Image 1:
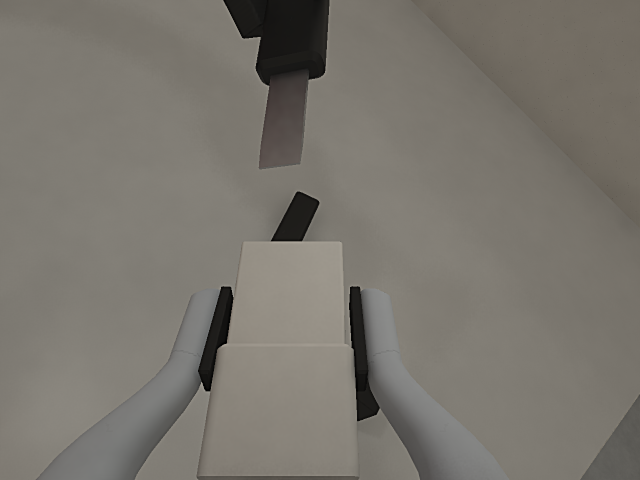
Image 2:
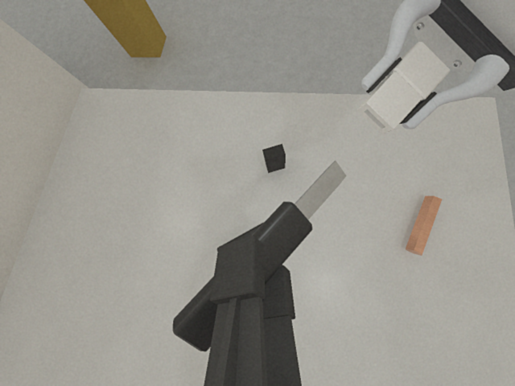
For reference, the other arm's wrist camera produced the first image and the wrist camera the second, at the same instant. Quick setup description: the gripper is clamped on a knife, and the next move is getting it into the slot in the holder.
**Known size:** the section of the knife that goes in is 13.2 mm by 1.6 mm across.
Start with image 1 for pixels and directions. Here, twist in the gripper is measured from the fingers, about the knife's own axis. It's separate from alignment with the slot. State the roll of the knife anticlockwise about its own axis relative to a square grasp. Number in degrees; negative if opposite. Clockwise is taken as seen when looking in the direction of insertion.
22
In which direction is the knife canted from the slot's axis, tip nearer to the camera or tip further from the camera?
Further
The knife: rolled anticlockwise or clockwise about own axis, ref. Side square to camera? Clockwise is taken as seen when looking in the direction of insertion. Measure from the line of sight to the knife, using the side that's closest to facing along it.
Clockwise
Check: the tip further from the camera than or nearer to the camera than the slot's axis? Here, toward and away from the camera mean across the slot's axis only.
Further
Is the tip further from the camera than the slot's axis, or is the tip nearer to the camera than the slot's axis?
Further
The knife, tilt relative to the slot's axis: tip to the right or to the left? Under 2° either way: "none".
none
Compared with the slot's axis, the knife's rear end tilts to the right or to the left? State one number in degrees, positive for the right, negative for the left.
1
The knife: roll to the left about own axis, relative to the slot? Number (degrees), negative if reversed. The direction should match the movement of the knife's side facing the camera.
15
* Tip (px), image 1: (279, 166)
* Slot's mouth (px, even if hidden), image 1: (293, 253)
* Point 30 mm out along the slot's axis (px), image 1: (298, 165)
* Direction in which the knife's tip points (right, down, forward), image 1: [-0.04, 0.89, -0.45]
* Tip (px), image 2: (340, 168)
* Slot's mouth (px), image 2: (374, 119)
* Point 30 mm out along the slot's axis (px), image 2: (341, 156)
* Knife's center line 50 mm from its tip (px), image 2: (287, 227)
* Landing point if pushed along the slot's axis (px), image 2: (377, 128)
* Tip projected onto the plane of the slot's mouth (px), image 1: (269, 263)
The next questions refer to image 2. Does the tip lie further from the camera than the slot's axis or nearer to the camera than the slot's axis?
Further
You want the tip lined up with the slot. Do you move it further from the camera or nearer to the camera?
Nearer
